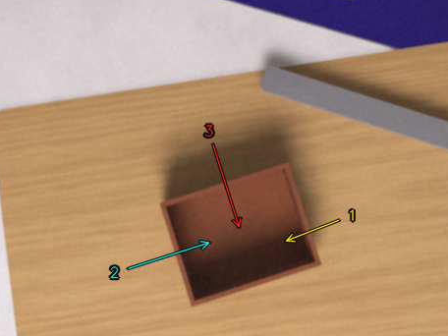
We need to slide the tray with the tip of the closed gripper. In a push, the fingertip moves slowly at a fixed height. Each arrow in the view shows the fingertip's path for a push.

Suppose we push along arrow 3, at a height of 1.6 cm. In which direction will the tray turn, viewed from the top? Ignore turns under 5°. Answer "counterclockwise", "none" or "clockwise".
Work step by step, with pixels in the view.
The push goes from (212, 144) to (239, 226).
In the view, it goes mostly down.
The center of mass is at (239, 231).
The push's line passes through the center of mass.
Pushing down, through the center of mass, slides it with almost no turn.
Answer: none
